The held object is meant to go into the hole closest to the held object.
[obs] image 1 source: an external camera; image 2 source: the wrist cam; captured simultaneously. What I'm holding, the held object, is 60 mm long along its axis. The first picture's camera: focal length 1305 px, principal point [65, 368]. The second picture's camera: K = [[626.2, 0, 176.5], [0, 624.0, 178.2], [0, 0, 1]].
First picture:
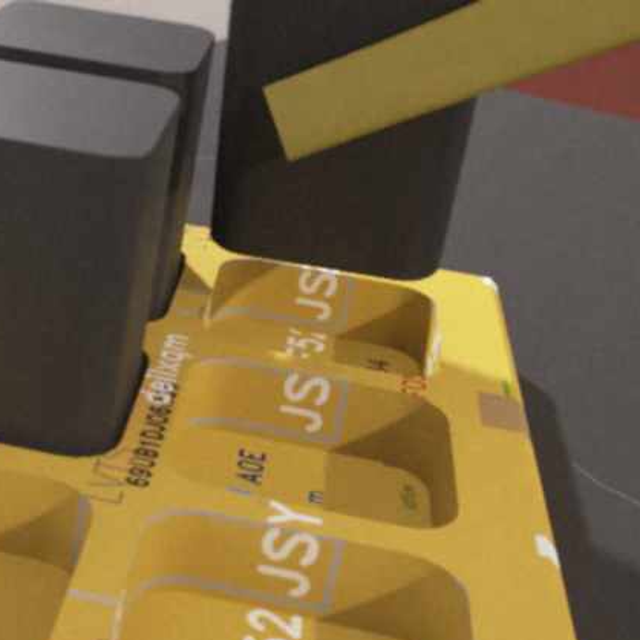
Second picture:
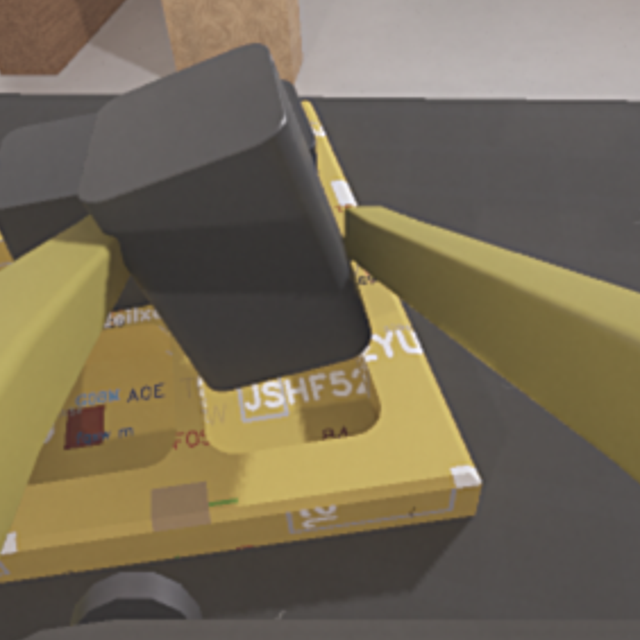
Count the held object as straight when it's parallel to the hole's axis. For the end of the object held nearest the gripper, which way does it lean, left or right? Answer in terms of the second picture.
left
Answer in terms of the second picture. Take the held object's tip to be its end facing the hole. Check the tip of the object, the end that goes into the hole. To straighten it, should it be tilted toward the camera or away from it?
Away from it
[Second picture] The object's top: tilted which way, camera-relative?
Away from the camera.
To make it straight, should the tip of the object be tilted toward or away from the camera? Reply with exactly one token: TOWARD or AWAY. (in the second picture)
AWAY
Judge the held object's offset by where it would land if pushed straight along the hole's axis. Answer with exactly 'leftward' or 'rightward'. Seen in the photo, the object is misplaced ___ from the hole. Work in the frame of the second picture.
rightward
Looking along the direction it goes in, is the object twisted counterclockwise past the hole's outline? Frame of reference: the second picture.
No.
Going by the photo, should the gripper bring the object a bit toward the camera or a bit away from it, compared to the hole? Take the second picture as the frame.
A bit toward the camera, 2.6 mm.
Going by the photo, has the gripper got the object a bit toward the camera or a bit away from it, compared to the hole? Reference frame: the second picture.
A bit away from the camera, 2.6 mm.
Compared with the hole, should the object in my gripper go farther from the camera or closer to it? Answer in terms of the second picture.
It should go closer to the camera.
